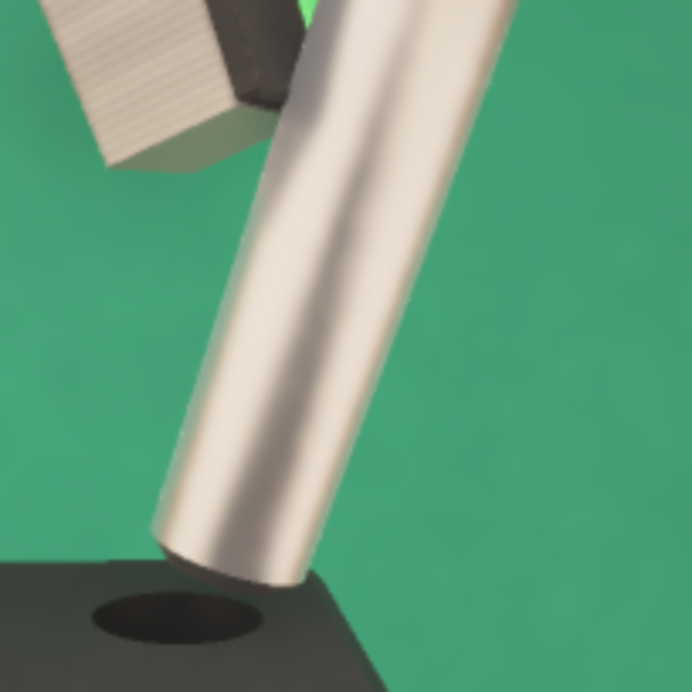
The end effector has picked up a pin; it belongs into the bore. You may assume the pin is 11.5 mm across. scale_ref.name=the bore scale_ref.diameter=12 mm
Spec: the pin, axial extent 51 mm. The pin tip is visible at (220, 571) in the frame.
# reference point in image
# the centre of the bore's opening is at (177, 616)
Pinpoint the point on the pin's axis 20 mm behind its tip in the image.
(318, 288)

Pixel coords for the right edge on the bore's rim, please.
(263, 618)

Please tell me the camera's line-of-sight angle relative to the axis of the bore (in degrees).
72°

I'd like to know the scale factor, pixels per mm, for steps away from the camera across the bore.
4.4

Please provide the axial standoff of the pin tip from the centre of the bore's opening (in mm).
2.5 mm

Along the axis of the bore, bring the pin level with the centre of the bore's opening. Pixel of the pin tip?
(220, 605)

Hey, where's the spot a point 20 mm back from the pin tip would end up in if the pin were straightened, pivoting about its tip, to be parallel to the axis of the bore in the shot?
(228, 274)

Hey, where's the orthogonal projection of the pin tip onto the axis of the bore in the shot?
(177, 582)

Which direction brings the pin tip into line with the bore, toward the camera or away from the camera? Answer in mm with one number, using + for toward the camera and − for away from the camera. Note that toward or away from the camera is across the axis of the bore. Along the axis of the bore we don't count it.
2.9

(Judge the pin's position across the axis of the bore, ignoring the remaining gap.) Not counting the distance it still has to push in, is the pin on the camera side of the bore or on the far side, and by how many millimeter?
On the far side, 2.9 mm.

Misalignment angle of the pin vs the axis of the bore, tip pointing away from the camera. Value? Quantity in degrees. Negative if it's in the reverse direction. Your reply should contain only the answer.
1

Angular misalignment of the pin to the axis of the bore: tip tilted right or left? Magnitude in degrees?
left, 17°

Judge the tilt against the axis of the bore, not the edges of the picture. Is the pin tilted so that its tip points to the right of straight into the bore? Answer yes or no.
no
